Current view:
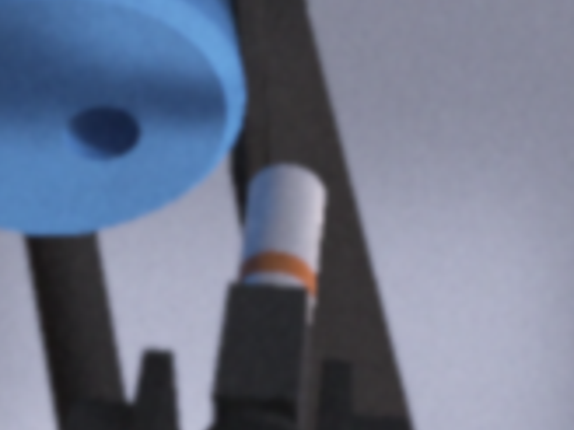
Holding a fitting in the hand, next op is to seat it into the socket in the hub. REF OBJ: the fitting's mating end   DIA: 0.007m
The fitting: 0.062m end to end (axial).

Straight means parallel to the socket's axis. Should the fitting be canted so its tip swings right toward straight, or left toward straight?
Left
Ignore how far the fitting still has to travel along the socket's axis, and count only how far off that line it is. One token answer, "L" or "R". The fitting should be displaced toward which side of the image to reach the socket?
L
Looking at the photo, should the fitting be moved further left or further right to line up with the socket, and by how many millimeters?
Further left, 16.5 mm
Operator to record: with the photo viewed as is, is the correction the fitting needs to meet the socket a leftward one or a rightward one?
Leftward
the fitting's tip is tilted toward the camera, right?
no
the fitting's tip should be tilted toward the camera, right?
yes
